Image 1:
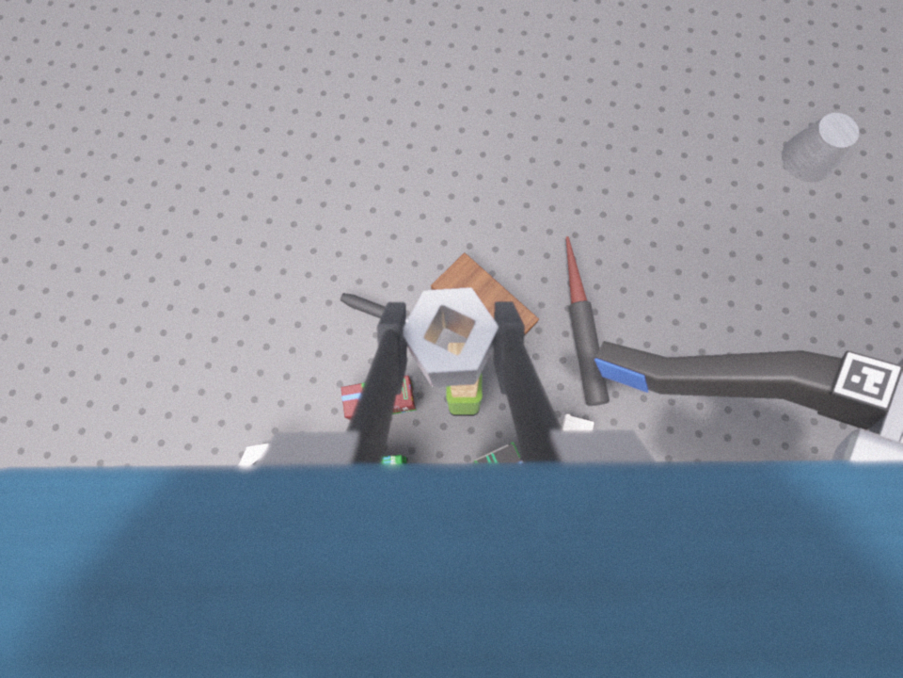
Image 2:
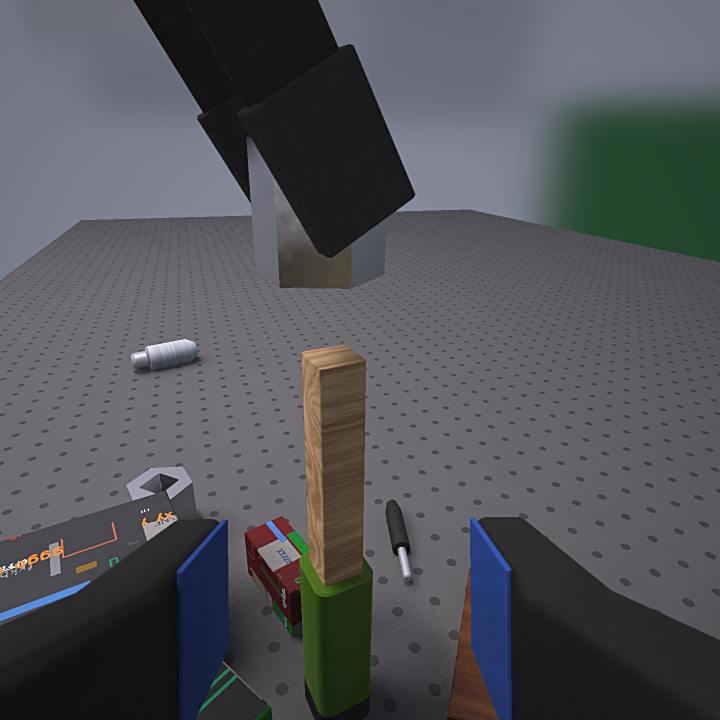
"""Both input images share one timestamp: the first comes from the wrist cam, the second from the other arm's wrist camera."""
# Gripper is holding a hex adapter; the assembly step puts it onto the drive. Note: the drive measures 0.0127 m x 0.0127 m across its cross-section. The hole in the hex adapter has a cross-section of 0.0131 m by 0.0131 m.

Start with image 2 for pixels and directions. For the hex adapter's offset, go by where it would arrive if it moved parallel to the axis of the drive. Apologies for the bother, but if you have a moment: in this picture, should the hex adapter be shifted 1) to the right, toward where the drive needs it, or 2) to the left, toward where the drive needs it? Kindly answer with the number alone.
1
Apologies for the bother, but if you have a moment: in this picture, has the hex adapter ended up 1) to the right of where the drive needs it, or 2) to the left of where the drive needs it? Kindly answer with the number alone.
2
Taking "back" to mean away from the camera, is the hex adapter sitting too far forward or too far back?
too far back
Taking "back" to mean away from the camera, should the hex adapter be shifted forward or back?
forward
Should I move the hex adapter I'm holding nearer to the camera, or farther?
I should move it nearer.
